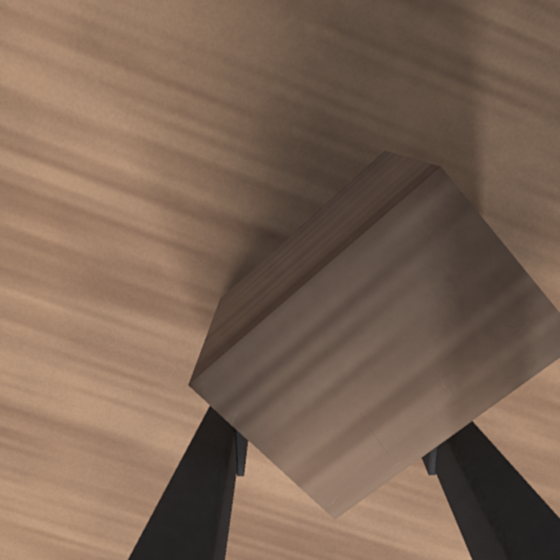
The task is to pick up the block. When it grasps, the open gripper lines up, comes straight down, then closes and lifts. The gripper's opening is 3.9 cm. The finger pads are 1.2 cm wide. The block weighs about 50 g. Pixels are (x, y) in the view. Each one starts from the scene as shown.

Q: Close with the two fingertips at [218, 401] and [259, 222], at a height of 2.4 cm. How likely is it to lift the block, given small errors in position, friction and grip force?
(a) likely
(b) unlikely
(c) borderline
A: b

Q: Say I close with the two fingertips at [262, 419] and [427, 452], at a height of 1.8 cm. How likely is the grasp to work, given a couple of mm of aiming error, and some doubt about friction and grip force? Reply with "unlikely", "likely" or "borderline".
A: unlikely
